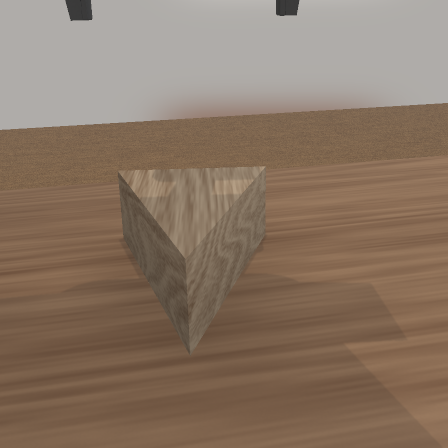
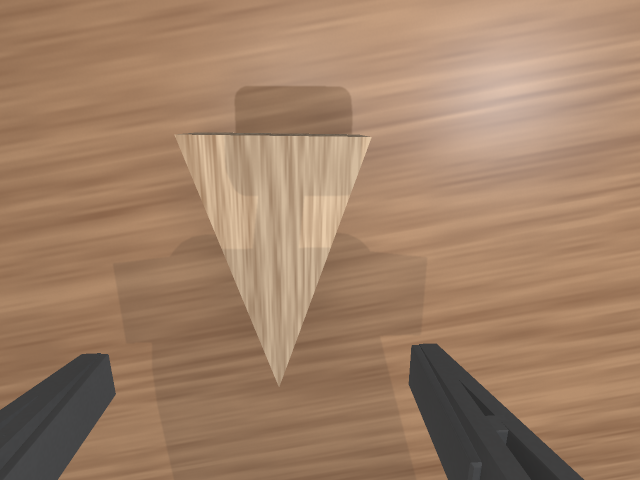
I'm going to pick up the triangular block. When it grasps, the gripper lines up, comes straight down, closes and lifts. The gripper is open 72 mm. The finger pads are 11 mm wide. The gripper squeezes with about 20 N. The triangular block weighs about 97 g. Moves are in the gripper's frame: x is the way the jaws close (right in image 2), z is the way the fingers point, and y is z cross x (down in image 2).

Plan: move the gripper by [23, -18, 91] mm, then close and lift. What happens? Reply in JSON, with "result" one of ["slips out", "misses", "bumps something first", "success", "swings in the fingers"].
{"result": "bumps something first"}
